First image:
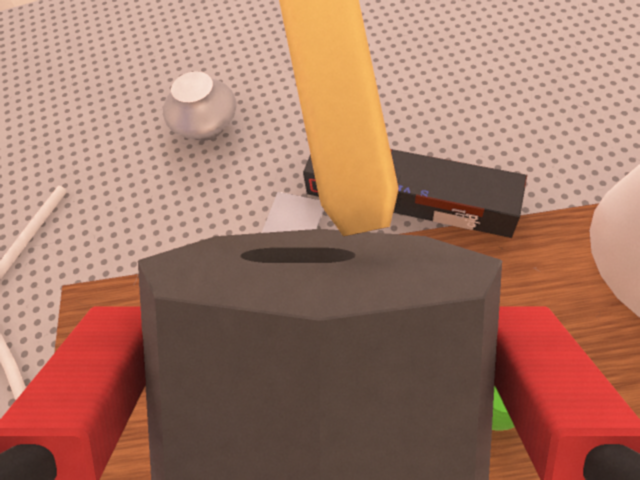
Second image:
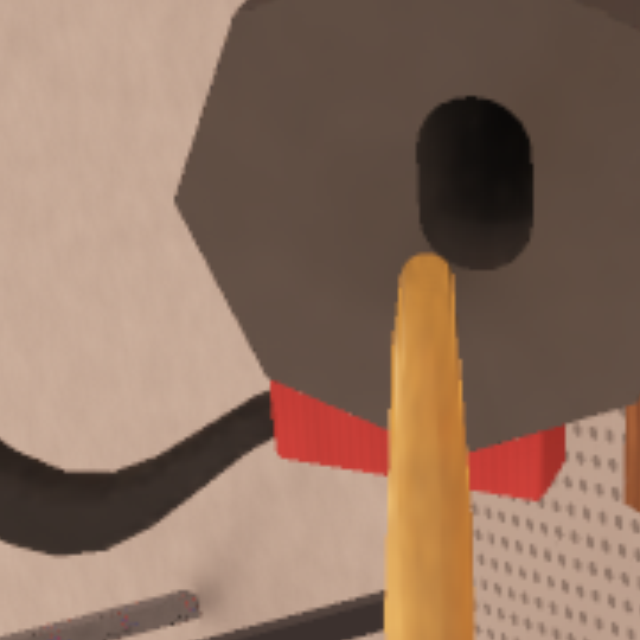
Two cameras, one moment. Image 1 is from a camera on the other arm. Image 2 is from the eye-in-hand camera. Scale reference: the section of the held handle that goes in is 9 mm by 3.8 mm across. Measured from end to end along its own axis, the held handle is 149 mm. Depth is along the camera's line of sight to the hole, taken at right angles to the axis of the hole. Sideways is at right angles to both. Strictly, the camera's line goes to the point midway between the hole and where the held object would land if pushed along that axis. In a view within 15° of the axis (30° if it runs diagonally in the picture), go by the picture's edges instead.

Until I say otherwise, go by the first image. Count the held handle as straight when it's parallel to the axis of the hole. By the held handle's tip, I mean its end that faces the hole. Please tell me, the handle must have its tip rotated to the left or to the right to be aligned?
To the left.
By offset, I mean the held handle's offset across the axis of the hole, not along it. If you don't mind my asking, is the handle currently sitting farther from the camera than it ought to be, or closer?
closer
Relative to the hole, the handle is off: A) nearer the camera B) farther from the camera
A
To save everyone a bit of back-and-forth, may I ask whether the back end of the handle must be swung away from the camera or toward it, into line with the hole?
Toward
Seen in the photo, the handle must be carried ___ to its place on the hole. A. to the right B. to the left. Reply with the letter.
B
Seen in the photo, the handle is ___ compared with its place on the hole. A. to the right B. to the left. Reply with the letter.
A
